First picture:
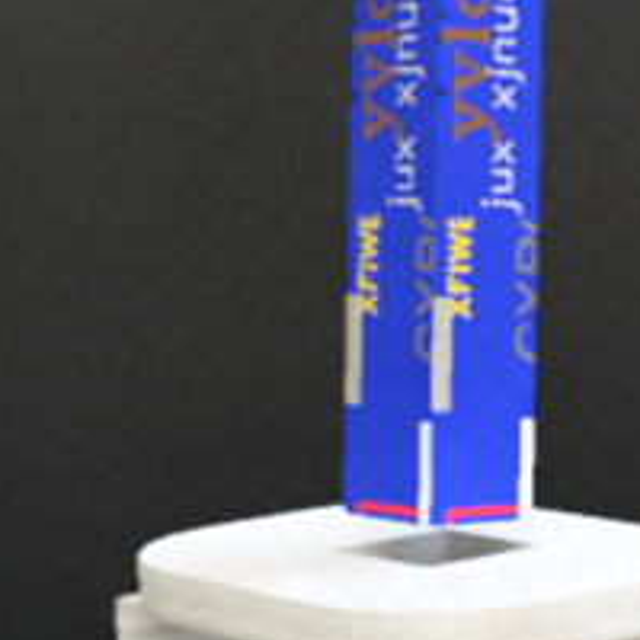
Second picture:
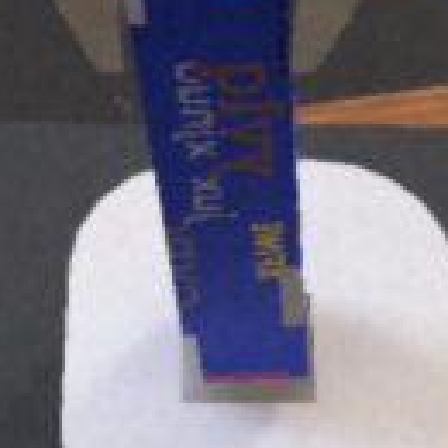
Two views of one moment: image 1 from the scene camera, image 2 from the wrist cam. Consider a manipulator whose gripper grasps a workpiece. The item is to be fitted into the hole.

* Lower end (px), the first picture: x=437, y=517
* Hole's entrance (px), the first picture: x=438, y=547
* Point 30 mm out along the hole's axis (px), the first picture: x=428, y=272
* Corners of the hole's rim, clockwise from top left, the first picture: x=330, y=549, x=446, y=528, x=545, y=545, x=429, y=568
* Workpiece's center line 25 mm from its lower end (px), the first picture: x=441, y=286
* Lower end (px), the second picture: x=248, y=331
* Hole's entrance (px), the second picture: x=247, y=346
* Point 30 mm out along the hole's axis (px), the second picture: x=254, y=198
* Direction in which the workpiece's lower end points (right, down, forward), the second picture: [0.08, 0.53, 0.85]
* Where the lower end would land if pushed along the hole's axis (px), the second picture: x=247, y=346
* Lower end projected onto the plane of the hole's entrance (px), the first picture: x=438, y=547
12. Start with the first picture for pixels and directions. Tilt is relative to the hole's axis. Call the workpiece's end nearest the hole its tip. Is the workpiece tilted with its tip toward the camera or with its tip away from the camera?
It's tilted 4° with its tip toward the camera.
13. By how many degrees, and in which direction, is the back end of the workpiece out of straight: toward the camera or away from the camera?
4°, away from the camera
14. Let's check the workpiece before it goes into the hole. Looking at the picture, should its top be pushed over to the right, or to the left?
Left
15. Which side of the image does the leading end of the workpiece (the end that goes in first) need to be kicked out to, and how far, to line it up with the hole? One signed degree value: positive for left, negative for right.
-3°
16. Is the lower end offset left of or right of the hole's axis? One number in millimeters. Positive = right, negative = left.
0.0
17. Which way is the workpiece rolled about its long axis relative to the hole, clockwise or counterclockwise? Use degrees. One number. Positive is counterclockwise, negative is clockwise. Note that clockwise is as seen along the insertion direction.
0
